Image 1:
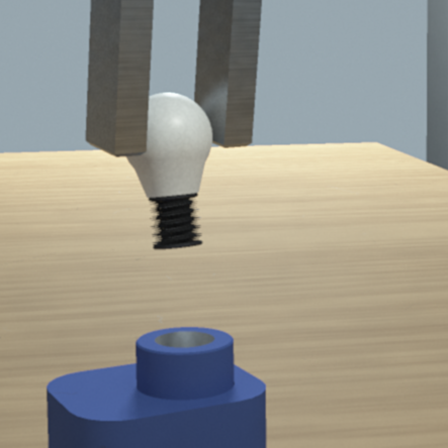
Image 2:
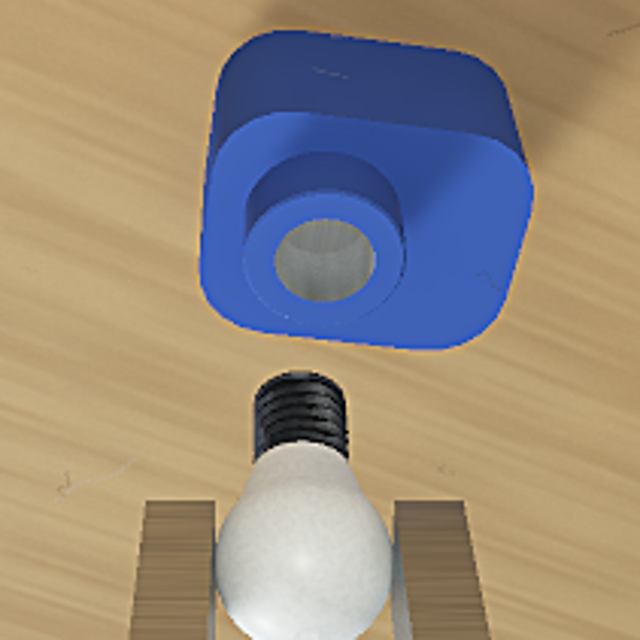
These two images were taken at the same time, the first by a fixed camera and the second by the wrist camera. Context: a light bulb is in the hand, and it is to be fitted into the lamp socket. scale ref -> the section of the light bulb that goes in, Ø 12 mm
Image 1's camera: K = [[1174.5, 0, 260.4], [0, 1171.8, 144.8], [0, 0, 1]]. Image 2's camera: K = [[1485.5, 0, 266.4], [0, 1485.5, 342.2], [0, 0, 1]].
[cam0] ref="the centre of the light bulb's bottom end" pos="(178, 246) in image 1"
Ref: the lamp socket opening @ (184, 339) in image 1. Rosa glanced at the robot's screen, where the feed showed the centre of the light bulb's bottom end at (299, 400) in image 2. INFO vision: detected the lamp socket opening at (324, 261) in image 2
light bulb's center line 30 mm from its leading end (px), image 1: (165, 117)
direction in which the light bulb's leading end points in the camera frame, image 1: [0.10, 0.99, -0.02]
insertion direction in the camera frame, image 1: [0.01, 0.99, 0.11]
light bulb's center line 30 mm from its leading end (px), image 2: (304, 597)
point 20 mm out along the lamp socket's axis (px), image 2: (330, 351)
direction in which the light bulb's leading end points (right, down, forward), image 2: [0.00, -0.72, 0.70]
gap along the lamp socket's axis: 19.3 mm
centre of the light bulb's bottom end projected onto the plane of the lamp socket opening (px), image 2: (296, 311)
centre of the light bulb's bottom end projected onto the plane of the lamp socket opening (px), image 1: (179, 328)
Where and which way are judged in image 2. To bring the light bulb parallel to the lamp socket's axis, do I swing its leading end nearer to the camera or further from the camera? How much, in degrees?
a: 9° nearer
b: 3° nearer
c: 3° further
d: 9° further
d
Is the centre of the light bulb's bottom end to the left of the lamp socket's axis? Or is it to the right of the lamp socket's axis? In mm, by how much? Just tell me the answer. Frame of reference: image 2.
left, 4.1 mm
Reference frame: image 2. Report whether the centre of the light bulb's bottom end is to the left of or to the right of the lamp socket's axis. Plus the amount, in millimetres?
left, 4.1 mm
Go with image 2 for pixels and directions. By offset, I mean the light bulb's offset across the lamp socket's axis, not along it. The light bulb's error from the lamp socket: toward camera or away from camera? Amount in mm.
Away from camera, 8.1 mm.
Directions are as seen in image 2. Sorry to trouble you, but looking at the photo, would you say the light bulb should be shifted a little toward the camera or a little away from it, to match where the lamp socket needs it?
toward
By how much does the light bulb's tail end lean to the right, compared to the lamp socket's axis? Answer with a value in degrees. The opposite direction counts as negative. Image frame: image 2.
0
